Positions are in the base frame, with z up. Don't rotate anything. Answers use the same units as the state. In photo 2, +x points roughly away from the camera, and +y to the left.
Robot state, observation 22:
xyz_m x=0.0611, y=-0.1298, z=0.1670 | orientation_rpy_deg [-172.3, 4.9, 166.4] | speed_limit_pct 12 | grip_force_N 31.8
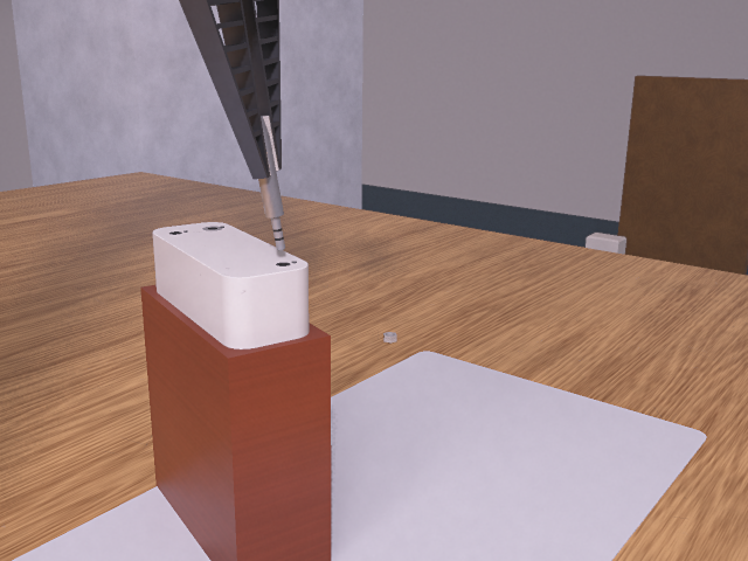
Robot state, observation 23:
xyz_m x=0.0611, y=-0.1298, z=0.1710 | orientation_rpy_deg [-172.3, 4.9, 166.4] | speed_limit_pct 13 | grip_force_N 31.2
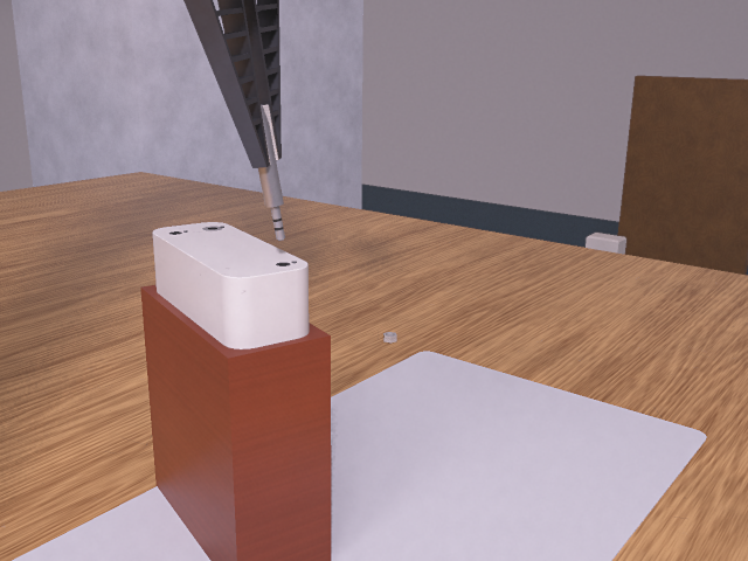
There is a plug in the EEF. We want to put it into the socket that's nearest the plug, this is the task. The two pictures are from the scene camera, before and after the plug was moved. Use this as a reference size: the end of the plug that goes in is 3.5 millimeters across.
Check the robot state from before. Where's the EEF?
x=0.0611, y=-0.1298, z=0.1710
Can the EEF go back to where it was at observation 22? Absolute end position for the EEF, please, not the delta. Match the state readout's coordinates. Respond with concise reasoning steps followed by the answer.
Now at x=0.0611, y=-0.1298, z=0.1710
Move by x=0.0000, y=0.0000, z=-0.0040
x: 0.0611 + 0.0000 = 0.0611
y: -0.1298 + 0.0000 = -0.1298
z: 0.1710 - 0.0040 = 0.1670
Final answer: x=0.0611, y=-0.1298, z=0.1670
